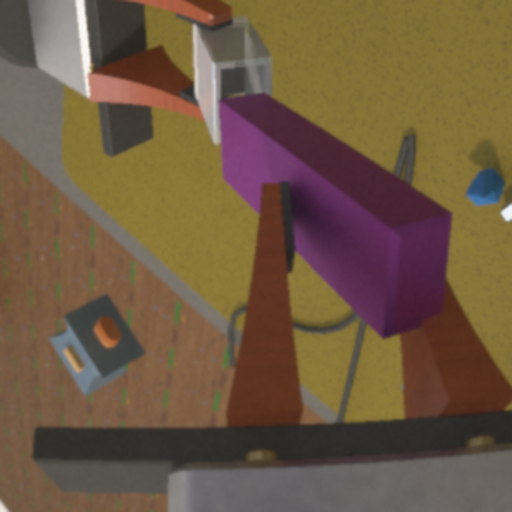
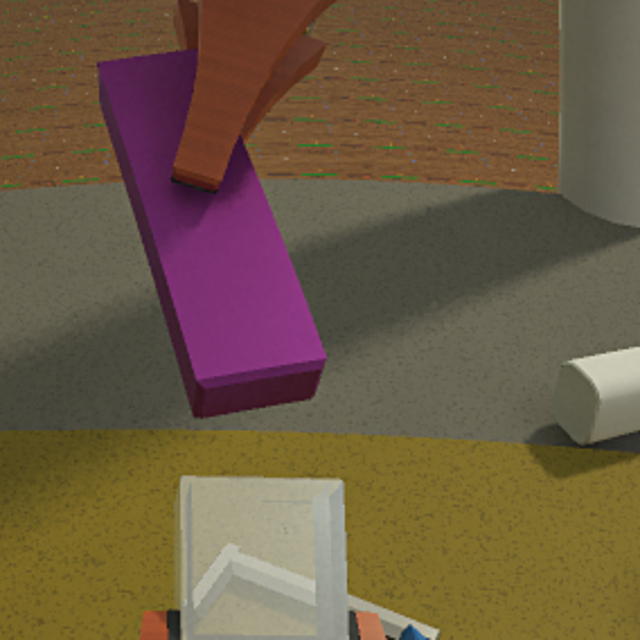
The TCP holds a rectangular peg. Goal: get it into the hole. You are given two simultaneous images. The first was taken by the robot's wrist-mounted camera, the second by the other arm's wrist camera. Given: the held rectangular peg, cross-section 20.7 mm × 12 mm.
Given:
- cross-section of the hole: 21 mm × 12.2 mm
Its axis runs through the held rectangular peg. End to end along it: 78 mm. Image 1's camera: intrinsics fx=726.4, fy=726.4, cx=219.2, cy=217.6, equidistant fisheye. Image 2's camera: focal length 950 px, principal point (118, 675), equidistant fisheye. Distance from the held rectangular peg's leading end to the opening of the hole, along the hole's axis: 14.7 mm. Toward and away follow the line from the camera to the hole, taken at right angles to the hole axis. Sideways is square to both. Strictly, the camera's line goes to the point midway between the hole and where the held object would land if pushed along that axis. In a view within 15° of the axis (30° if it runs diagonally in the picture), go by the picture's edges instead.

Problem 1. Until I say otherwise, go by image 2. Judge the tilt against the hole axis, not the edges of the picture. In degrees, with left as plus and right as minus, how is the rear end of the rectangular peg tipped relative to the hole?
+13°

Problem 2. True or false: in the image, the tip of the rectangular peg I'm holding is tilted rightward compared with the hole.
True

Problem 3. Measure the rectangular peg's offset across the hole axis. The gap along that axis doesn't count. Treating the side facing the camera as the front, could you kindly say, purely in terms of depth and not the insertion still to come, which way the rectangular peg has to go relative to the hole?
Toward the back

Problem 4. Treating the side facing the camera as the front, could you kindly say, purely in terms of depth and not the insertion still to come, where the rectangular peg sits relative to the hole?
In front of it

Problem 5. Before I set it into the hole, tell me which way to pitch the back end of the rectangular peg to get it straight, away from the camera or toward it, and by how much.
Toward the camera by 7°

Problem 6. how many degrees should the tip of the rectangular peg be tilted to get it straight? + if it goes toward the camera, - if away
-7°

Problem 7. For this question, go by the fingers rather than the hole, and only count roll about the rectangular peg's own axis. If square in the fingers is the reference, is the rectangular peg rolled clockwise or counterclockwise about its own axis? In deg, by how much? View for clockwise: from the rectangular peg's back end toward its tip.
Counterclockwise, 2 degrees

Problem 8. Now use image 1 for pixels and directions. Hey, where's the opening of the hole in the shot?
(243, 102)

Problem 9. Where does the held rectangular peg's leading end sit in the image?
(241, 134)

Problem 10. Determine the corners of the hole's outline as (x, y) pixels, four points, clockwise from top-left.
(220, 69), (266, 64), (264, 133), (221, 138)

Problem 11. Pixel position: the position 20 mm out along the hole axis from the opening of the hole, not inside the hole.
(262, 141)

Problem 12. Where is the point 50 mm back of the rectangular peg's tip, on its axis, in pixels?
(340, 213)

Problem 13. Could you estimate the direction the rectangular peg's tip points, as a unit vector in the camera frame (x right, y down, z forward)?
[-0.35, -0.40, 0.85]

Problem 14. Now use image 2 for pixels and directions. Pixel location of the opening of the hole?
(255, 490)

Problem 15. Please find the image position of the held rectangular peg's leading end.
(260, 394)

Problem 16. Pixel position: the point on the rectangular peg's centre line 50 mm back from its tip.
(183, 166)

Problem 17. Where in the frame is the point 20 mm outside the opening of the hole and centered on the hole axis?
(250, 372)

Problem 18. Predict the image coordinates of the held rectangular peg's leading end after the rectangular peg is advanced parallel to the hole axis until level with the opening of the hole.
(263, 483)

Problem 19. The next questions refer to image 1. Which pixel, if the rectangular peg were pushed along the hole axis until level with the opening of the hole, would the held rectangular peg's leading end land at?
(228, 106)

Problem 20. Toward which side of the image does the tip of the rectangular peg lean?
Left
